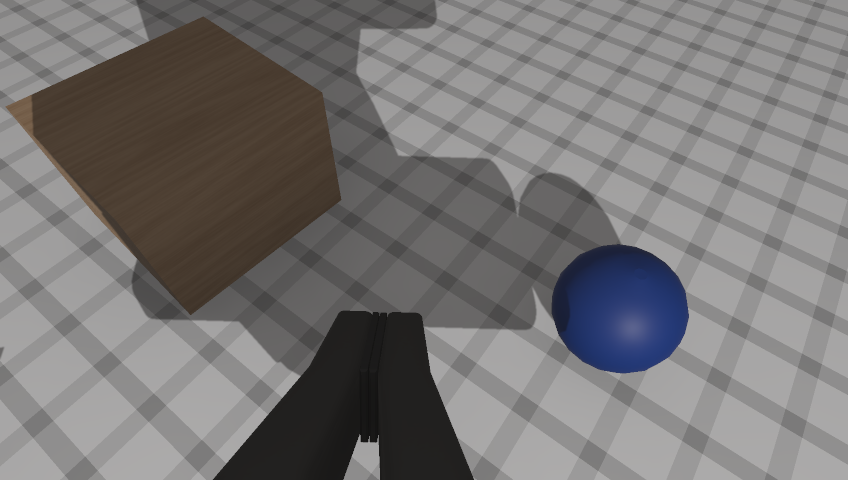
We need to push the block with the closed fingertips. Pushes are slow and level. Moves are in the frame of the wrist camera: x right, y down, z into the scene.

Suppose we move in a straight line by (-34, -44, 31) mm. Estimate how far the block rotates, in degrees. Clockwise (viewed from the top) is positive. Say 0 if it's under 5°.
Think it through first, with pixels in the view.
The push goes from (379, 343) to (281, 183).
In the view, it goes mostly up.
The center of mass is at (197, 159). Projected to the push's height, it's at (209, 185).
The push's line passes right of the center of mass.
Pushing up, right of the center of mass, turns it counterclockwise.
Answer: -21
